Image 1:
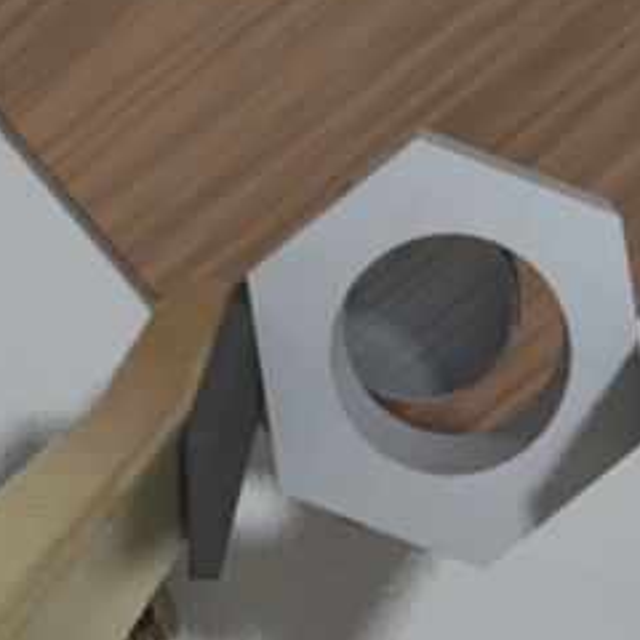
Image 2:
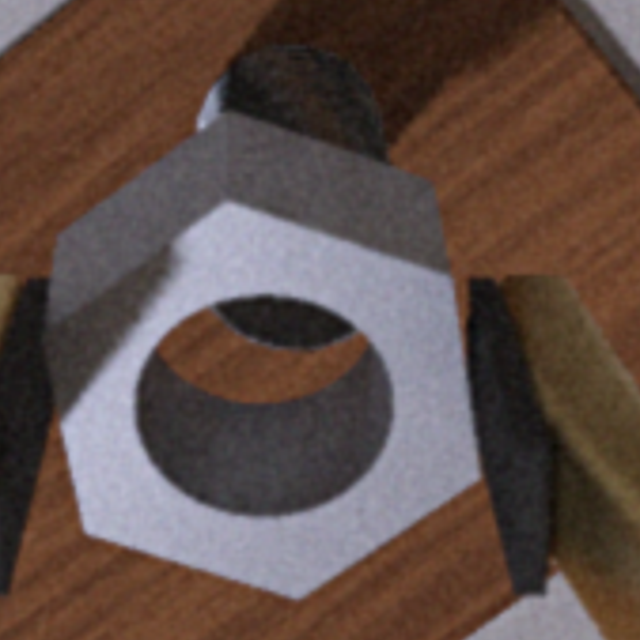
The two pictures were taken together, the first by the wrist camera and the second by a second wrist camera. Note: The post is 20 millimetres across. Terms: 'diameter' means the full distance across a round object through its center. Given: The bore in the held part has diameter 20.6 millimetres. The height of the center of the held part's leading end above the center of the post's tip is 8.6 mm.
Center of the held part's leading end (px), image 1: (453, 324)
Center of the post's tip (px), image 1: (419, 308)
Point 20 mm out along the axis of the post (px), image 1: (415, 371)
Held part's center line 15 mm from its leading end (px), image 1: (450, 350)
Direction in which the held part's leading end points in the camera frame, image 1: [0.01, 0.01, 1.00]
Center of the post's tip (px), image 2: (297, 254)
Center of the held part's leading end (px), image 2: (261, 300)
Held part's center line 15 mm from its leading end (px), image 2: (263, 394)
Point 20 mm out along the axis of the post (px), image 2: (302, 343)
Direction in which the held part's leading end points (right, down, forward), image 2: [-0.01, -0.36, 0.93]
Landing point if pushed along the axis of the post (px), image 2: (261, 264)
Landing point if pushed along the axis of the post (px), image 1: (453, 299)
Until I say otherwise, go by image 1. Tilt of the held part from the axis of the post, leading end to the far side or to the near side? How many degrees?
Far side, 7.5 deg
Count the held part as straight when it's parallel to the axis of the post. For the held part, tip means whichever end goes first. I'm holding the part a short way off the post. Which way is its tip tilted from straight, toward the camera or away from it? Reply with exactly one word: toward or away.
away
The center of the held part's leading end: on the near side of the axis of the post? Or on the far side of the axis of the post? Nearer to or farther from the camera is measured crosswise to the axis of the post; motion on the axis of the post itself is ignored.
Near side
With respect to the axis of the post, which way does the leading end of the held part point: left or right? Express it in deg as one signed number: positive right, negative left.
0.8
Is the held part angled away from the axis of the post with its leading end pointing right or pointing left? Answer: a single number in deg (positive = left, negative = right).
-0.8
